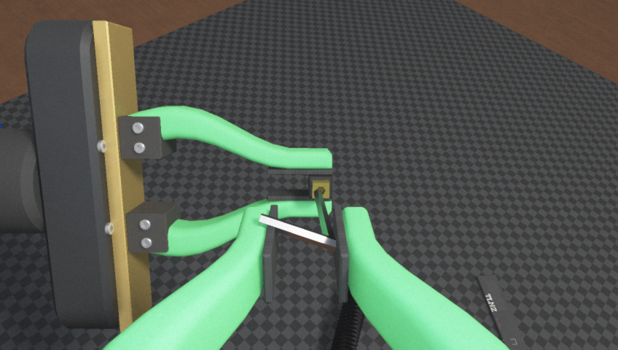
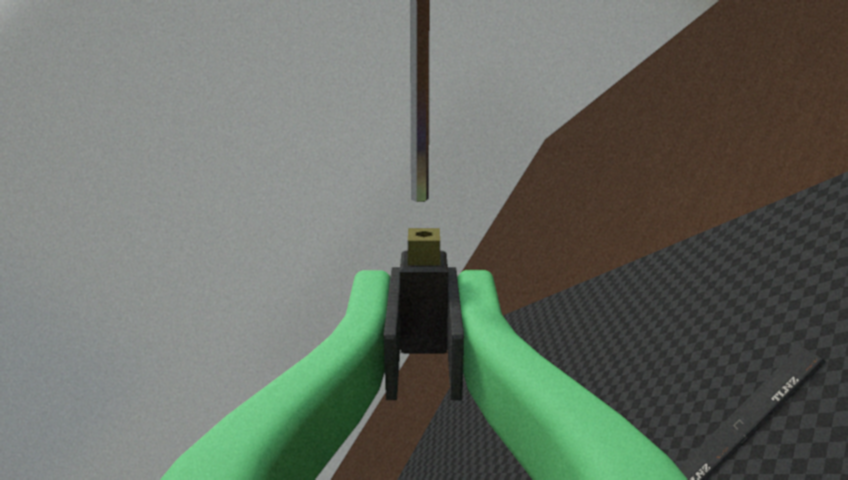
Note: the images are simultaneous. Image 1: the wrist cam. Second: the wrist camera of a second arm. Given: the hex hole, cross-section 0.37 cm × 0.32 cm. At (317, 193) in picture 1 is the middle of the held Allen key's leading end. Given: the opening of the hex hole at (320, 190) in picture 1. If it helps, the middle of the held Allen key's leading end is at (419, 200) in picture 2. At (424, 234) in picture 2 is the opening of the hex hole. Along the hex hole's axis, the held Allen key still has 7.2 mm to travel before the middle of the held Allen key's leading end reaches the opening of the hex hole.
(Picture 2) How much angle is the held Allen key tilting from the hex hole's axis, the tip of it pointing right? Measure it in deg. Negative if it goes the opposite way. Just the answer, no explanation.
-0.1
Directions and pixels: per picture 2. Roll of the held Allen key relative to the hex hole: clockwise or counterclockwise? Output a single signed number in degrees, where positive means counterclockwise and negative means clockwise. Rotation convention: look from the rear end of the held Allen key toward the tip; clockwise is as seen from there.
-20.1
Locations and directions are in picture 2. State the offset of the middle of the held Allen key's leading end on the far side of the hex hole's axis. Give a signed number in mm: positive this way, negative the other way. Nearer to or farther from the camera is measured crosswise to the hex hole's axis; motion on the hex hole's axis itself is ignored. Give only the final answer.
-1.4
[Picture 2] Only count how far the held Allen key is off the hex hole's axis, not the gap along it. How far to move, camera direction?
1.4 mm away from the camera.
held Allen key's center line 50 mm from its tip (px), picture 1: (328, 236)
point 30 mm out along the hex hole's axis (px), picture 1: (323, 211)
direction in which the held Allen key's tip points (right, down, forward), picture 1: [-0.04, -0.20, 0.98]
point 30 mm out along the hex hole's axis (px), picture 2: (424, 73)
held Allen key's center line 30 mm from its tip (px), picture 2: (419, 29)
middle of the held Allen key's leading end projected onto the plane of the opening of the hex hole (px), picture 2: (420, 236)
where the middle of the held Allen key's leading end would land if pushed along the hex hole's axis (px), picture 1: (317, 188)
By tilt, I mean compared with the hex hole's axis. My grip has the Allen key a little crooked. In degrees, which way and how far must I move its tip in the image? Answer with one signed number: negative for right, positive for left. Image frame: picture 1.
-1.8°
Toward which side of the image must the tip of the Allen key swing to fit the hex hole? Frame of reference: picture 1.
Right
